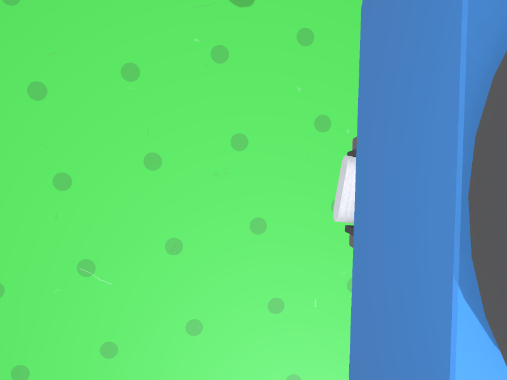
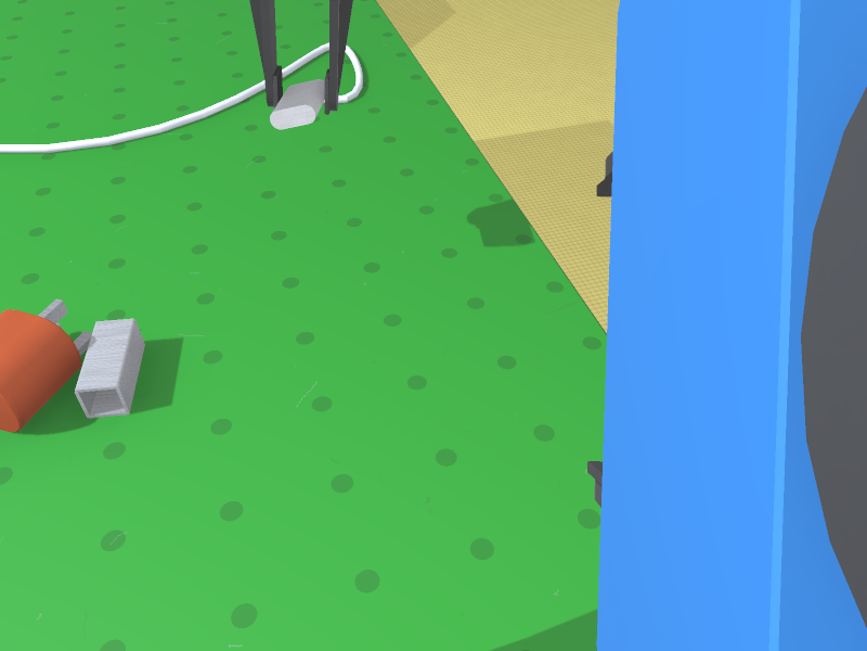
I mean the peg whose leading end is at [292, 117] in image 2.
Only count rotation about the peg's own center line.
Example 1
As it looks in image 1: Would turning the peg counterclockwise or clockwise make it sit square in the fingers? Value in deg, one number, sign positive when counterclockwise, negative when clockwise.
+17

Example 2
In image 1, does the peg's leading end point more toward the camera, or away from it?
away
